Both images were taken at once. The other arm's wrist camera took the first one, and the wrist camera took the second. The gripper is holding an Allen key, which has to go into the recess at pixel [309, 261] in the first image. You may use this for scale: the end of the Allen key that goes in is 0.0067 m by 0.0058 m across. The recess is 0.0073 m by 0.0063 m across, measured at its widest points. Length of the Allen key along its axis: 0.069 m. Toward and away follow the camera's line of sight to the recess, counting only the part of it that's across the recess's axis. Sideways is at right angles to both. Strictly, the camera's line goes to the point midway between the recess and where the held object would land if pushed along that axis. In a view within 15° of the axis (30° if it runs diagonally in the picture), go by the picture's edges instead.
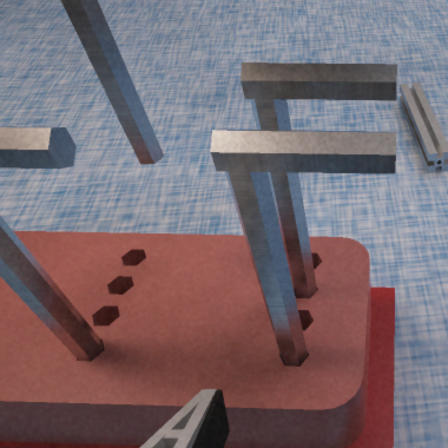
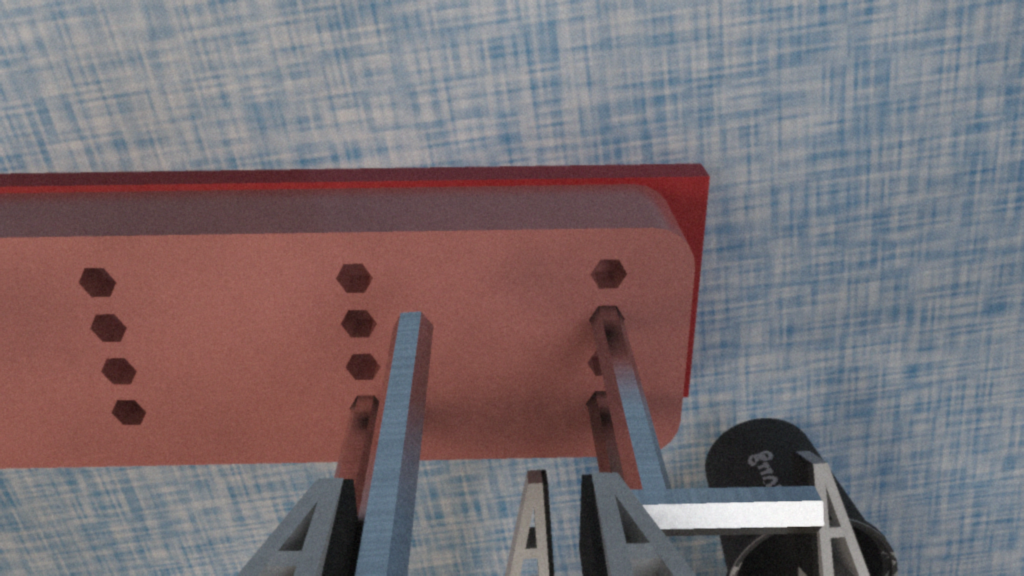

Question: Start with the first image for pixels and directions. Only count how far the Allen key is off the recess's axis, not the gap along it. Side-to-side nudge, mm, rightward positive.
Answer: 30.6 mm
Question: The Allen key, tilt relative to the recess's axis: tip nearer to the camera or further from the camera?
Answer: further
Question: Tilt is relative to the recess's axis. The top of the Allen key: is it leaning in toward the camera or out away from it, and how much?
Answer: In toward the camera, 2 degrees
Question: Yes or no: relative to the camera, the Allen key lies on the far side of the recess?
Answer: Yes
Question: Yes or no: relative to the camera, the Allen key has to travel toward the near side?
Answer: Yes
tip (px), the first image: x=151, y=157
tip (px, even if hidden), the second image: x=413, y=326
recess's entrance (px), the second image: x=608, y=274
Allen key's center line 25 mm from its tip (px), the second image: x=400, y=419
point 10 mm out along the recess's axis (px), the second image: x=615, y=297
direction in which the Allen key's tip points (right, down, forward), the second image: [-0.02, -0.47, 0.88]
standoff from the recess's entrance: 30.0 mm
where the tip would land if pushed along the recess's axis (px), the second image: x=425, y=251
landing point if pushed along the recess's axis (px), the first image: x=188, y=244
